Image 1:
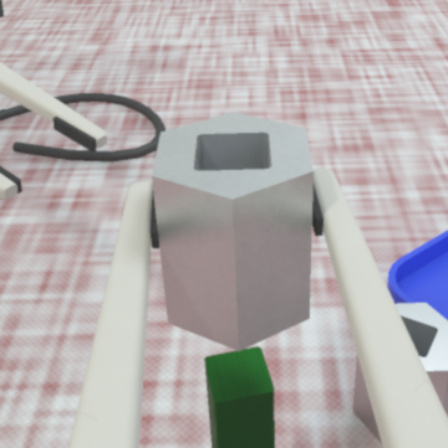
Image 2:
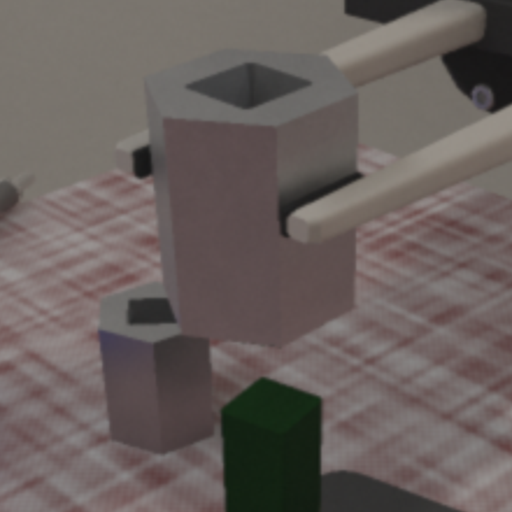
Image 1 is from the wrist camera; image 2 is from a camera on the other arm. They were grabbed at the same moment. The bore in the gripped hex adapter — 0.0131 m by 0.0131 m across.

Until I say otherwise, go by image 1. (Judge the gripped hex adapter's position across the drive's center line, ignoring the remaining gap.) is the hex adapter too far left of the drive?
no
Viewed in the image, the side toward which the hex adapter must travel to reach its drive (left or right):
Left
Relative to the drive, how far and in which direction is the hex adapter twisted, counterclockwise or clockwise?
It's twisted 12° clockwise.
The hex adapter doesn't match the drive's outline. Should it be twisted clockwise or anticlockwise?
anticlockwise
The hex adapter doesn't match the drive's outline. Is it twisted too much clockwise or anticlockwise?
clockwise
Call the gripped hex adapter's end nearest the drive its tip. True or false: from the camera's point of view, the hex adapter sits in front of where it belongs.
False
